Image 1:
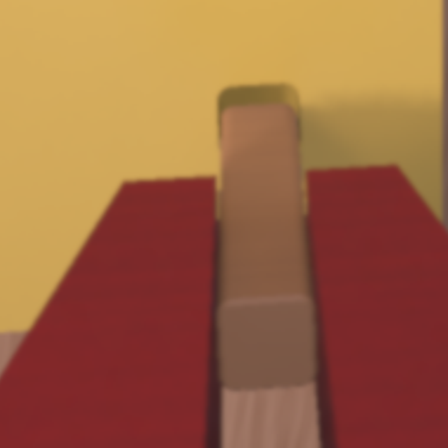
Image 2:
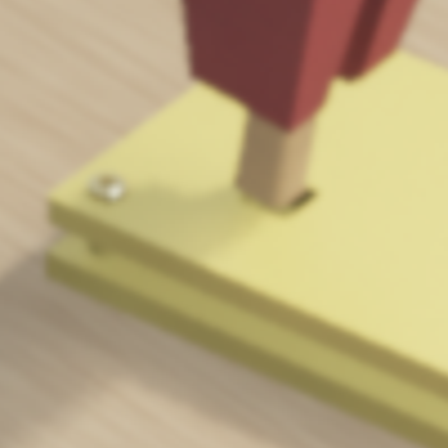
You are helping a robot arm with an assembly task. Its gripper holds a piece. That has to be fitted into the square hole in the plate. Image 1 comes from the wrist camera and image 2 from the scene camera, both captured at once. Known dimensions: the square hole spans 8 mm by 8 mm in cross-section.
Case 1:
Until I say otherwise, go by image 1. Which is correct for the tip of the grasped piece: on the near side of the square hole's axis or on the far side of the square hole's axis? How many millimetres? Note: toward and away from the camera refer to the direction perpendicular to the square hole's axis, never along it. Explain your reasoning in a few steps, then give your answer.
Image 1: tip at [259, 139], square hole at [259, 121]
Image 2: tip at [269, 186], square hole at [278, 195]
Let g be the gap along the axis, d the offset away from image 1's camera, and s the offset to the right in image 1
s ≈ 0.0 mm
In image 1 it looks 1.6 mm out along the axis: 0.59 g + 0.8 d = 1.6
In image 2 it looks -1.3 mm across the axis (right is positive): -0.82 d - 0.57 s = -1.3
Solving: g = 0.6 mm, d = 1.6 mm
Answer: Far side, 1.6 mm

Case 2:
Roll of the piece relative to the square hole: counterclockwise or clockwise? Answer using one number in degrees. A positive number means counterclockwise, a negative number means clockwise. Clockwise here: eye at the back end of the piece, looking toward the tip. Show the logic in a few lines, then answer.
Across its tip, its midline runs from [222, 141] to [297, 136]
Matched to the square hole, that would run from [222, 141] to [297, 136]
So it's rolled about 0°
Answer: 0

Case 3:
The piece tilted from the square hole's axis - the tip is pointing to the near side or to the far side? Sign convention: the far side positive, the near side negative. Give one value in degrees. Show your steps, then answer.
Tip at [259, 139]
20 mm back along its center line: [264, 267]
If it were straight, that would be at [264, 297]
The difference has a component of 27.8 px to the near side
At about 10.15 px/mm, that's 27.8 / 10.15 = 2.7 mm
Its back end leans asin(2.7 / 20) = 8° that way, so its tip points to the far side
Answer: 8
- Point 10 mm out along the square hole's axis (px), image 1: [261, 191]
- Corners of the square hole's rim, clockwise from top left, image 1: [217, 88], [298, 83], [300, 154], [220, 158]
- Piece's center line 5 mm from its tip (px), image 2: [274, 156]
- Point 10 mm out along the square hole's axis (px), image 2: [281, 129]
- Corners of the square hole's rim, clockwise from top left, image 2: [234, 198], [271, 170], [323, 192], [286, 220]
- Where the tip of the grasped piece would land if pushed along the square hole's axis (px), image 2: [269, 190]
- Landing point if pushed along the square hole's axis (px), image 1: [259, 134]

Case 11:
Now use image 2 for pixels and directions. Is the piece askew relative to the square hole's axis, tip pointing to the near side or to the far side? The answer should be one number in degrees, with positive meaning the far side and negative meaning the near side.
5

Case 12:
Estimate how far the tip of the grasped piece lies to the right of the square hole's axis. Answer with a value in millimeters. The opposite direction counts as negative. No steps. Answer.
-1.3

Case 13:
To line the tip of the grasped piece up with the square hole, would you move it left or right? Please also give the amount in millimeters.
Right, 1.3 mm
